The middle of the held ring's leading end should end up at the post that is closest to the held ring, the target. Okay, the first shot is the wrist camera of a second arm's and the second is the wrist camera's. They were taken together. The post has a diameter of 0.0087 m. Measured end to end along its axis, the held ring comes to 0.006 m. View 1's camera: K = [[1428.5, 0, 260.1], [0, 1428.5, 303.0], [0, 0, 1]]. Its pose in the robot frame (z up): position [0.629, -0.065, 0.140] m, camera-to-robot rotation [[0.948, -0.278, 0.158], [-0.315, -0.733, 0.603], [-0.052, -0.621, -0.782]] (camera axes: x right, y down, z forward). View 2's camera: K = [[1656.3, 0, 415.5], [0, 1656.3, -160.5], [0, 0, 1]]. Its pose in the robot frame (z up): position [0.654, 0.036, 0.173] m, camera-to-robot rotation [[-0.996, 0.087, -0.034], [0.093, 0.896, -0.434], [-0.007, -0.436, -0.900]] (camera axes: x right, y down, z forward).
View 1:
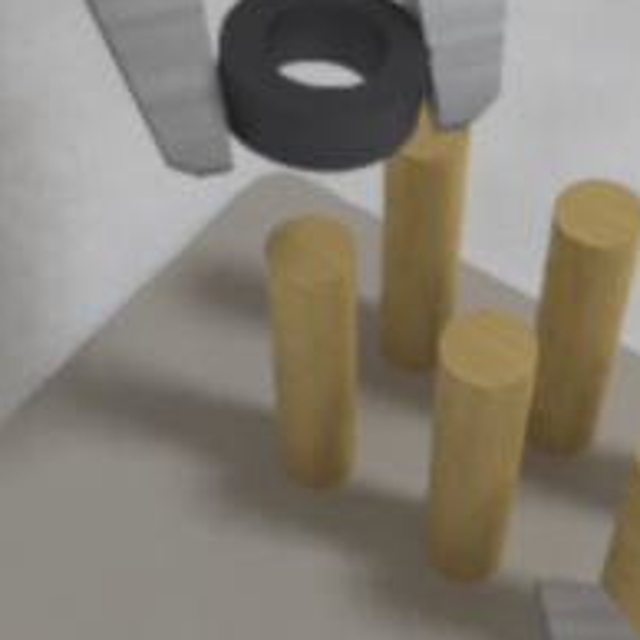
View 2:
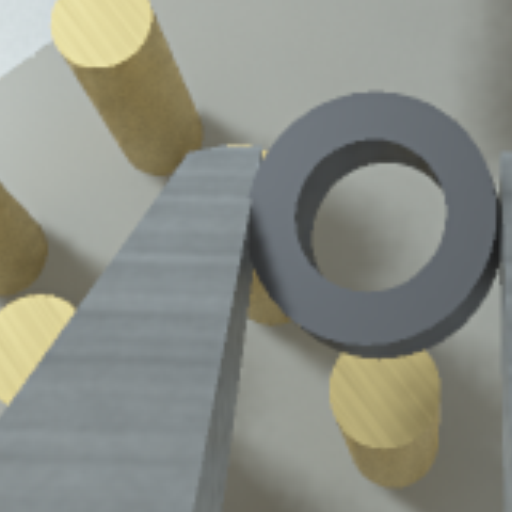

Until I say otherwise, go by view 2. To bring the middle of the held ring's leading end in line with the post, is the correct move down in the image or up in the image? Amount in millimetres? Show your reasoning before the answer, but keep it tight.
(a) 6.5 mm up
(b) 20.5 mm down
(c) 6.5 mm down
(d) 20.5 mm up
Leading end at x=383, y=234, post at x=384, y=389
Gap along the axis ≈ 24.9 mm
Pushed straight on, it lands at x=391, y=303
Its miss has a component of 85.8 px up in the image
Scale that way ≈ 13.12 px/mm
Offset = 85.8 / 13.12 = 6.5 mm
So: c
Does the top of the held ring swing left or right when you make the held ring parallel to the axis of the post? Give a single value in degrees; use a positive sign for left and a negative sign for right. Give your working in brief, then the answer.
Leading end at x=383, y=234
10 mm back along its center line: x=359, y=198
If it were straight, that would be at x=379, y=198
The difference has a component of 20.0 px left
At about 16.49 px/mm, that's 20.0 / 16.49 = 1.2 mm
Its top leans asin(1.2 / 10) = 7° that way, so its leading end points right
So: -7
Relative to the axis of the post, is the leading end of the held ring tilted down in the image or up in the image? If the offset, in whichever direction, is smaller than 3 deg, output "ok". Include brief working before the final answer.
Leading end at x=383, y=234
10 mm back along its center line: x=359, y=198
If it were straight, that would be at x=379, y=198
The difference has a component of 0.0 px down in the image
At about 16.4 px/mm, that's 0.0 / 16.4 = 0.0 mm
Its top leans asin(0.0 / 10) = 0° that way
So: ok
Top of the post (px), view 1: x=310, y=249
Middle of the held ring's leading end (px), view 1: x=317, y=102
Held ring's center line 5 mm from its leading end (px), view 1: x=323, y=52
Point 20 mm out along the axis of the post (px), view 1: x=304, y=92
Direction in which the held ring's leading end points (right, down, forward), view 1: [-0.07, 0.64, 0.76]
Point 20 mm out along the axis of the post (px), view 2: x=377, y=348
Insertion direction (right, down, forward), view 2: [0.01, 0.44, 0.90]
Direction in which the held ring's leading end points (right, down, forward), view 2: [0.13, 0.43, 0.89]
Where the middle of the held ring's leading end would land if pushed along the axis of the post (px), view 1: x=322, y=302
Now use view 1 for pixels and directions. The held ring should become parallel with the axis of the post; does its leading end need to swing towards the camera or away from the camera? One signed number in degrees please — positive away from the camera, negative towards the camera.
+2
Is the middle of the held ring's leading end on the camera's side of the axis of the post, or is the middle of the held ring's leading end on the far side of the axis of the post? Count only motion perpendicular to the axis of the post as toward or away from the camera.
Camera's side
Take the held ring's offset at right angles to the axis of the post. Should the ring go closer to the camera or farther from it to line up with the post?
Farther
